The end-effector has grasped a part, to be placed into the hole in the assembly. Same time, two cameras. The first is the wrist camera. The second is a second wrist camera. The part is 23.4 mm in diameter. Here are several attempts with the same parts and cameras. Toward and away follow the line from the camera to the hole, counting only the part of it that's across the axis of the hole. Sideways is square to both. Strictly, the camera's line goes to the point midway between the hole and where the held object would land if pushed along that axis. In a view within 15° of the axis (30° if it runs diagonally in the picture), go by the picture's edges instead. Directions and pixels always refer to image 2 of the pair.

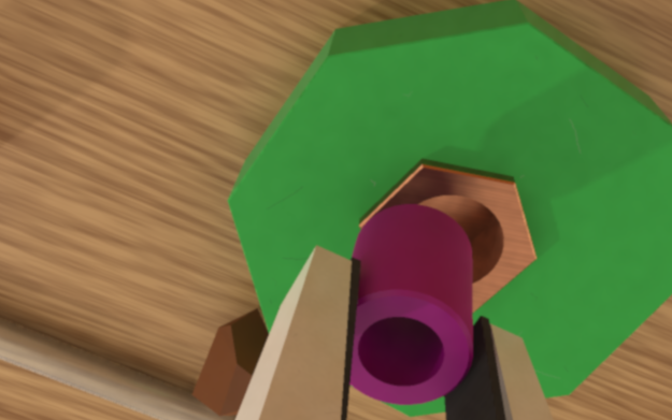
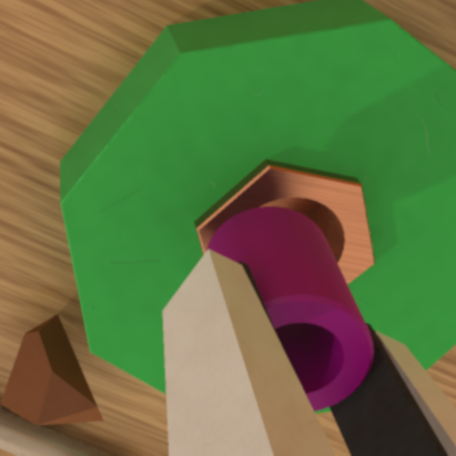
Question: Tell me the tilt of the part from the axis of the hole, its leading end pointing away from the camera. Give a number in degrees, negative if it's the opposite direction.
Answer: 3

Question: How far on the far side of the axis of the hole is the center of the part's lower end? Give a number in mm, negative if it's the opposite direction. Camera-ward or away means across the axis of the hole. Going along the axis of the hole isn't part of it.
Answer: -7.7

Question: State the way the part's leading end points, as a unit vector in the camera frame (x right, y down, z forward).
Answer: [0.07, -0.39, 0.92]

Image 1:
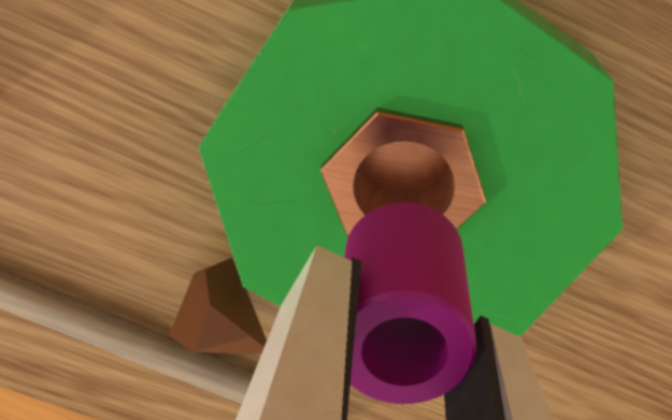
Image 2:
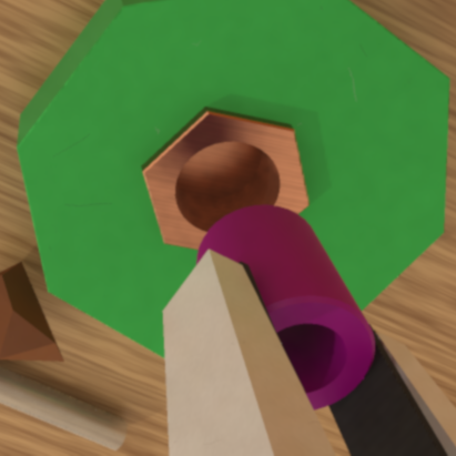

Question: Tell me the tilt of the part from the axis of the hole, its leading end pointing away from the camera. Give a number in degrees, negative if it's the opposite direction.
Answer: 0

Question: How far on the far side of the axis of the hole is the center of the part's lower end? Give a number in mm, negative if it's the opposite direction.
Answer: 0.0

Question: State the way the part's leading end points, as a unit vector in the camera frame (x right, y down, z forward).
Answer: [-0.01, -0.40, 0.92]

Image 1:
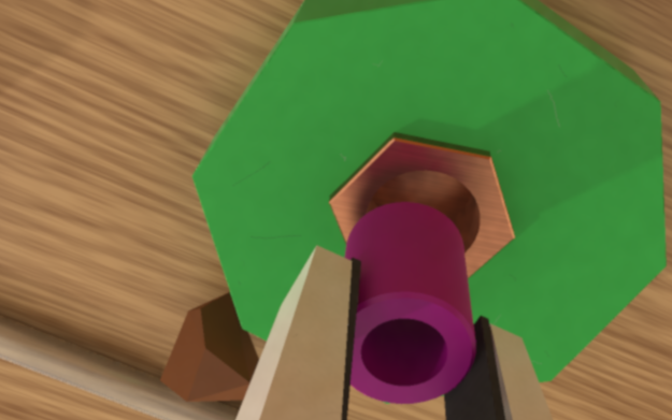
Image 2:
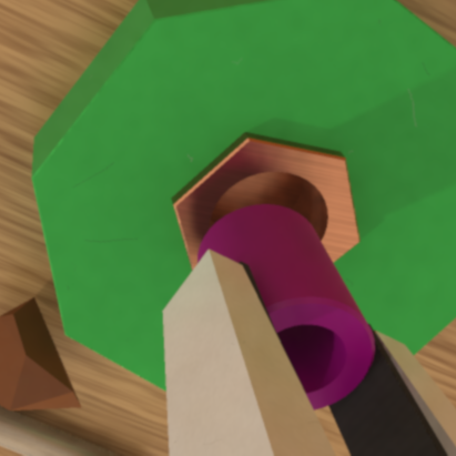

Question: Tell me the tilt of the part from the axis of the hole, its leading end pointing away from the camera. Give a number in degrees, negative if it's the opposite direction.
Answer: 0

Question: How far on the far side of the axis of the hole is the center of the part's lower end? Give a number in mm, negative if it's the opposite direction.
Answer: 0.5

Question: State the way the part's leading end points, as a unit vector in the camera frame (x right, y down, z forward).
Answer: [-0.01, -0.41, 0.91]

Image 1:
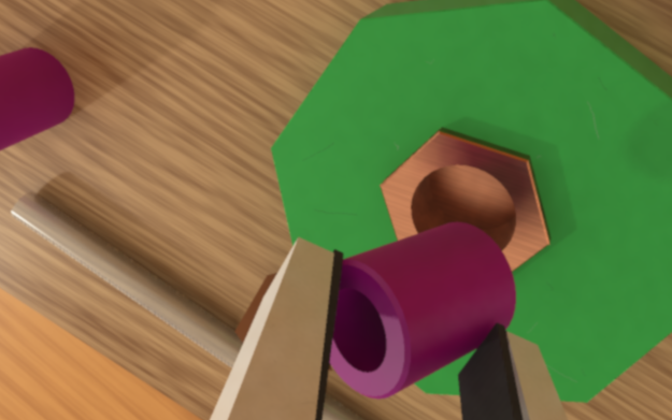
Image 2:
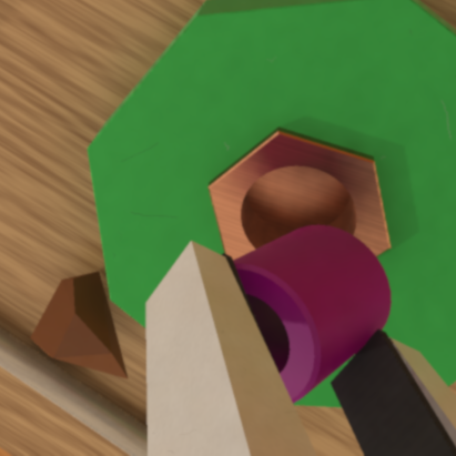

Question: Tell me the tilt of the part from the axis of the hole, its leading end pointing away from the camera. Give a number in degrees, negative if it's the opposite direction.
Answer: 12

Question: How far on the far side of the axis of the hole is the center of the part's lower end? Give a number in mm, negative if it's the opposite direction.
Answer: 3.8

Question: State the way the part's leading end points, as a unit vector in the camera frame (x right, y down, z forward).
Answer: [0.69, -0.13, 0.71]
